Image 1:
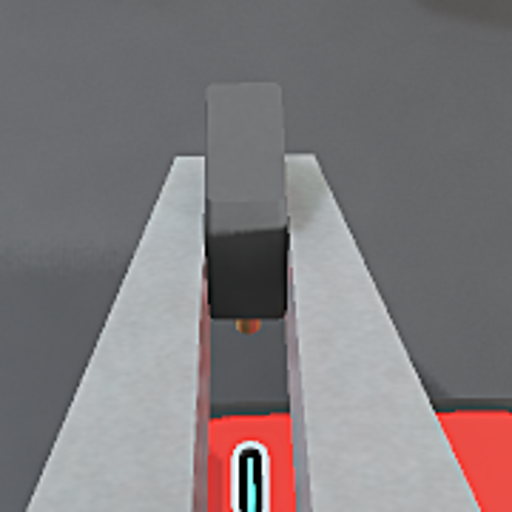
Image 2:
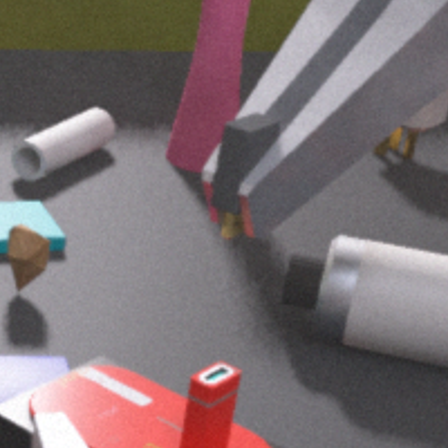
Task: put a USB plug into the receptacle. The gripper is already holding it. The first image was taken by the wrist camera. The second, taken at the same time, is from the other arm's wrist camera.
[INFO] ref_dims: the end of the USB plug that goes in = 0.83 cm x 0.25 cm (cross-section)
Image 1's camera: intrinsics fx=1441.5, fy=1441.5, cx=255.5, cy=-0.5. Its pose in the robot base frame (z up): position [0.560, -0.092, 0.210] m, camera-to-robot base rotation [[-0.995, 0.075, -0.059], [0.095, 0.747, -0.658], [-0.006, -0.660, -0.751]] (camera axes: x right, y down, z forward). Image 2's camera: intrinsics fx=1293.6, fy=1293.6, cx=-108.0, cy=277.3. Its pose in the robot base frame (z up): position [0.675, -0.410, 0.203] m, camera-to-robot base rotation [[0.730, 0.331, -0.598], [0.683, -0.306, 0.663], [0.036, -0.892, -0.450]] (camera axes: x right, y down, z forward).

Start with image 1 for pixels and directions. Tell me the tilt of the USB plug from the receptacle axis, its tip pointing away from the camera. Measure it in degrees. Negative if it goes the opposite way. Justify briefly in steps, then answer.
Tip at [247, 297]
20 mm back along its center line: [245, 181]
If it were straight, that would be at [245, 181]
The difference has a component of 0.0 px away from the camera
At about 9.52 px/mm, that's 0.0 / 9.52 = 0.0 mm
Its rear end leans asin(0.0 / 20) = 0° that way
Answer: 0

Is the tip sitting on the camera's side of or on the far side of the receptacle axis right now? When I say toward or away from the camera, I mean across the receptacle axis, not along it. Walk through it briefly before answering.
Image 1: tip at [247, 297], receptacle at [250, 482]
Image 2: tip at [234, 233], receptacle at [216, 374]
Let g be the gap along the axis, d the offset away from image 1's camera, and s the offset to the right in image 1
s ≈ 0.1 mm
In image 1 it looks 17.2 mm out along the axis: 0.39 g + 0.92 d = 17.2
In image 2 it looks 31.8 mm out along the axis: 0.87 g - 0.43 d + 0.24 s = 31.8
Solving: g = 37.8 mm, d = 2.7 mm
Answer: far side

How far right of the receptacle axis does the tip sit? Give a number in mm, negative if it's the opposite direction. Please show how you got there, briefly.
Tip at [247, 297], receptacle at [250, 482]
Gap along the axis ≈ 37.8 mm
Pushed straight in, it lands at [250, 459]
Its miss has a component of 0.6 px right
Scale that way ≈ 8.54 px/mm
Offset = 0.6 / 8.54 = 0.1 mm
Answer: 0.1
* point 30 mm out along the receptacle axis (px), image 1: [248, 360]
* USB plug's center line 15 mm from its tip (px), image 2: [244, 170]
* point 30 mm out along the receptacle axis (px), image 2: [236, 261]
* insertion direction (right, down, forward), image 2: [-0.04, 0.89, 0.45]
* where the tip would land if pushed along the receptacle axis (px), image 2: [209, 378]

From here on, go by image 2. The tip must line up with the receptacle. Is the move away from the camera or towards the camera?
away
